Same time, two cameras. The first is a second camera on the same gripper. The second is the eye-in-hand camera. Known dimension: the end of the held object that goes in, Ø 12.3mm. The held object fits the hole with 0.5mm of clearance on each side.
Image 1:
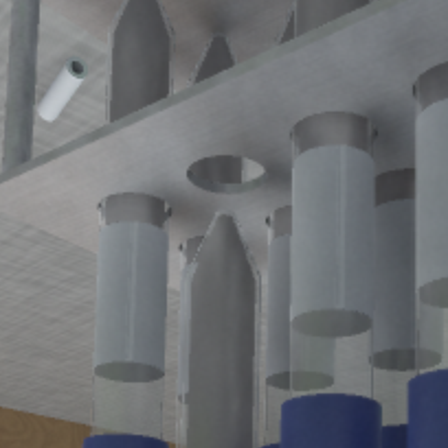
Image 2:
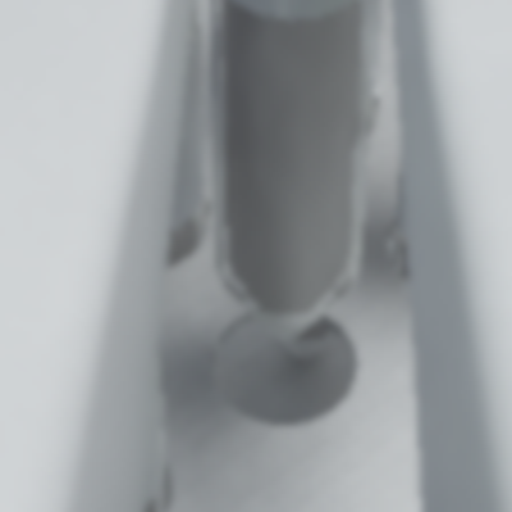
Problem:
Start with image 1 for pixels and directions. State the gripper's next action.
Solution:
It's lined up and straight, so push it straight in.
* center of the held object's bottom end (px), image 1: (225, 213)
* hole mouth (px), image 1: (226, 175)
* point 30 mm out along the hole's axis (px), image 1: (222, 349)
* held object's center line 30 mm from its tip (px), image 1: (220, 389)
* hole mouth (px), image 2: (284, 363)
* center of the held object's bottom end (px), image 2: (285, 324)
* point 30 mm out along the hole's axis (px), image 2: (288, 172)
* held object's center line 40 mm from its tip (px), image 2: (292, 43)
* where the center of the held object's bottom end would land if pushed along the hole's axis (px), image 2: (285, 363)
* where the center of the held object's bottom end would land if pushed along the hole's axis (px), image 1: (226, 175)
